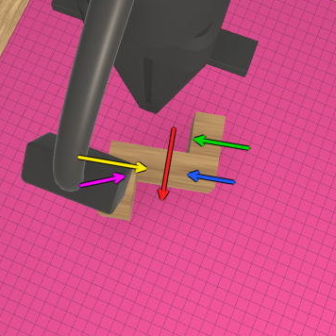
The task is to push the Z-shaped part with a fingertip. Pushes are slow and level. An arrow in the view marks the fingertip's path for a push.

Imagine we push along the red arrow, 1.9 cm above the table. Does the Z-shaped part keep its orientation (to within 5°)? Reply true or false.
false
